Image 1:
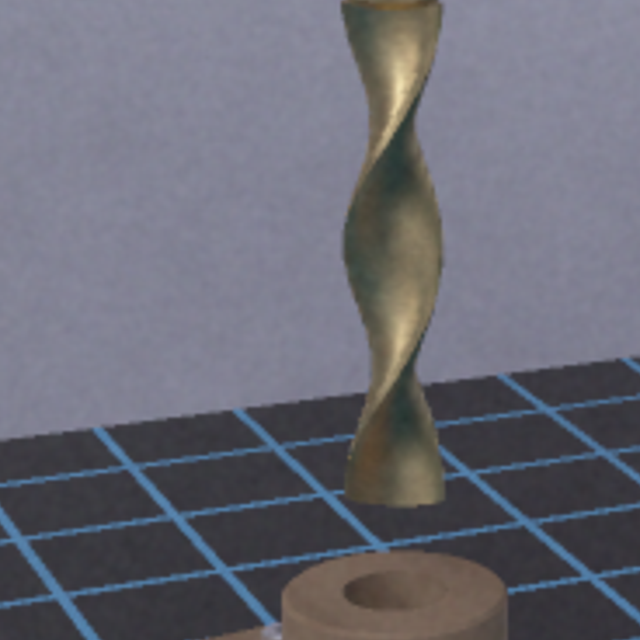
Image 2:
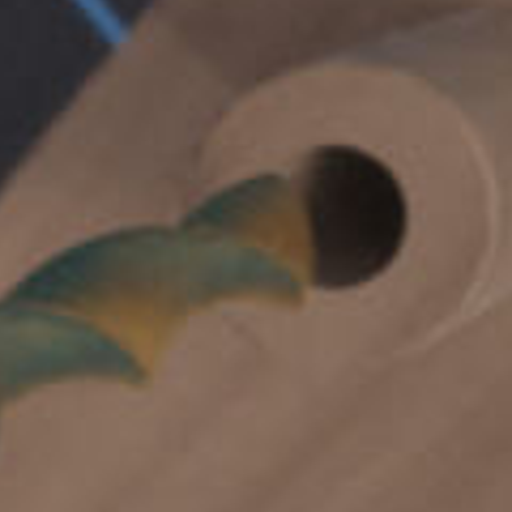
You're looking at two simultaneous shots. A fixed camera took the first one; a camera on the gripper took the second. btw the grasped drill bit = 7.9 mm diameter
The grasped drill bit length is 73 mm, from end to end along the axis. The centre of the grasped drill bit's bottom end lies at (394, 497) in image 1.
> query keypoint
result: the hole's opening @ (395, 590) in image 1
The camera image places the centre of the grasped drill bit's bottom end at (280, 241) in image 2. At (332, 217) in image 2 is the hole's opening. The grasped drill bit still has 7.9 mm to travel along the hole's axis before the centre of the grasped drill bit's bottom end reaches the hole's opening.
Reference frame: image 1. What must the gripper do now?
It's lined up and straight, so guide it straight in.
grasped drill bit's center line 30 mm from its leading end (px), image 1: (392, 130)
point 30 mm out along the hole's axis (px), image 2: (106, 319)
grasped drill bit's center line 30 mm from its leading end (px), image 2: (31, 353)
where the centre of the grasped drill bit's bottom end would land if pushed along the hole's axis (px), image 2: (332, 218)
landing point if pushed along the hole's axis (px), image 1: (394, 590)
